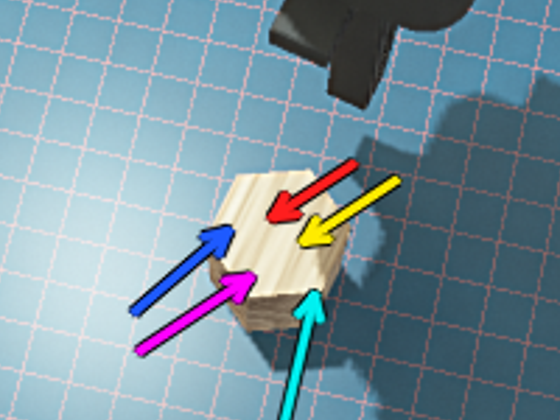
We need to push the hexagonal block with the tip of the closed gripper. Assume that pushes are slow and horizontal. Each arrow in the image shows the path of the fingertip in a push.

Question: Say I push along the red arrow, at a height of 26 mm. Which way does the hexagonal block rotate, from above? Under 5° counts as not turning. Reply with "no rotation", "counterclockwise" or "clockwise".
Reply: counterclockwise
